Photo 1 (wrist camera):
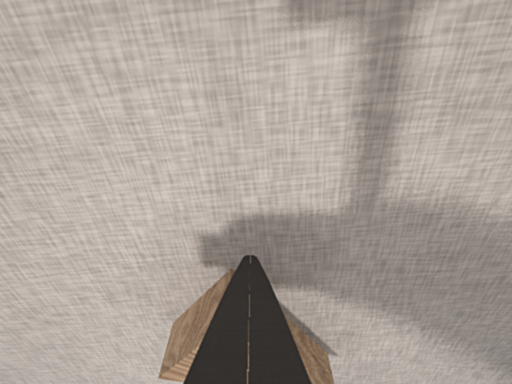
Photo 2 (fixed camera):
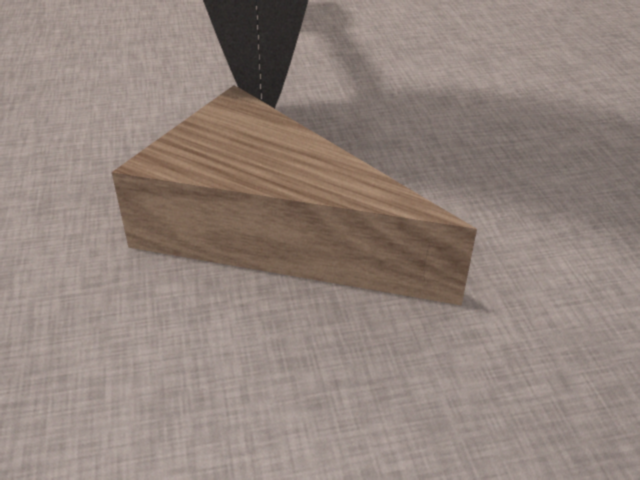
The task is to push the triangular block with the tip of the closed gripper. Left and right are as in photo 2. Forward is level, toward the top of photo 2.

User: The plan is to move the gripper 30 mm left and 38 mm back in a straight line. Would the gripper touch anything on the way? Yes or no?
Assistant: Yes
